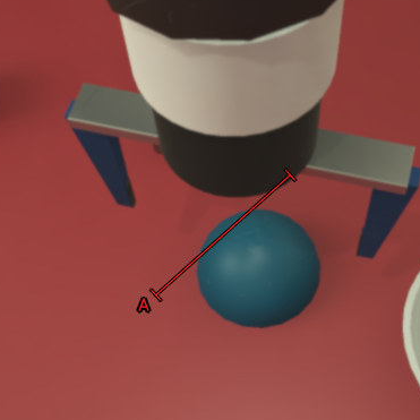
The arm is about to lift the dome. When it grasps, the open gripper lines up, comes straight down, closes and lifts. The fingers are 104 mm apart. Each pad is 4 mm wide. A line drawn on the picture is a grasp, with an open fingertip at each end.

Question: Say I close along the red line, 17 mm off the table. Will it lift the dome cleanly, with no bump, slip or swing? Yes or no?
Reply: No
